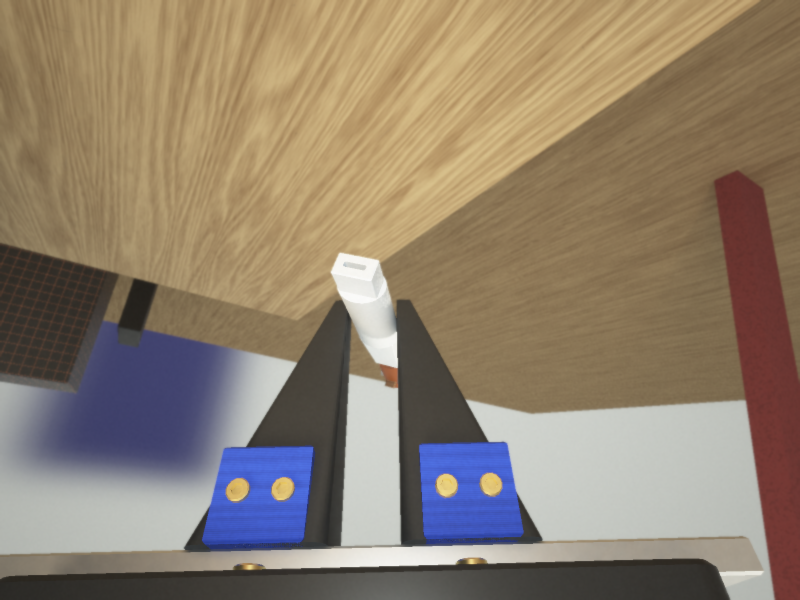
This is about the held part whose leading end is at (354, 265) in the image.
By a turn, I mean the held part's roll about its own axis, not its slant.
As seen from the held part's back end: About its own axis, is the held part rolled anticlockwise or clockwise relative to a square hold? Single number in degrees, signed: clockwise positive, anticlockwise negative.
-19
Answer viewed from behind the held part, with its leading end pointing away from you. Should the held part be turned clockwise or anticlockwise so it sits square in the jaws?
clockwise
